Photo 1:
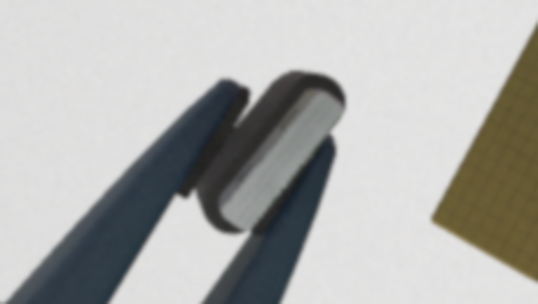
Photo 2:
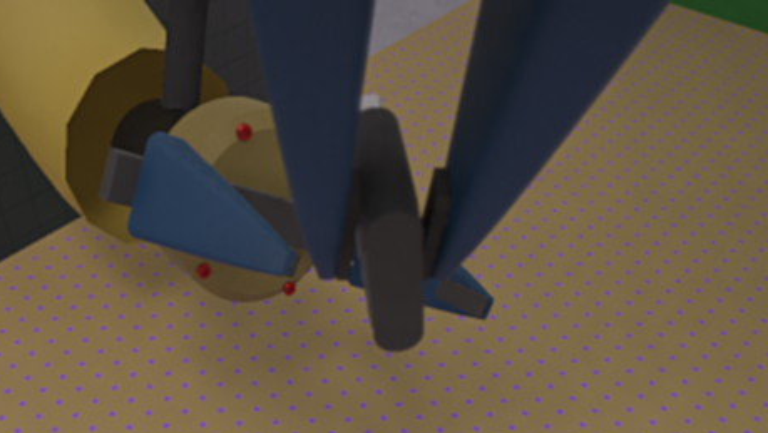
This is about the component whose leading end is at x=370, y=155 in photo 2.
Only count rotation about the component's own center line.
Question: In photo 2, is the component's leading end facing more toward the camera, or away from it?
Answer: Away
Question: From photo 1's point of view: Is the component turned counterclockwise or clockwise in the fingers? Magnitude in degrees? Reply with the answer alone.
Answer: Clockwise, 9°
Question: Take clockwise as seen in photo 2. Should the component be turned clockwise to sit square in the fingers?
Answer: Yes
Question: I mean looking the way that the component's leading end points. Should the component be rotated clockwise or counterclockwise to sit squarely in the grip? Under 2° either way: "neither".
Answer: Clockwise
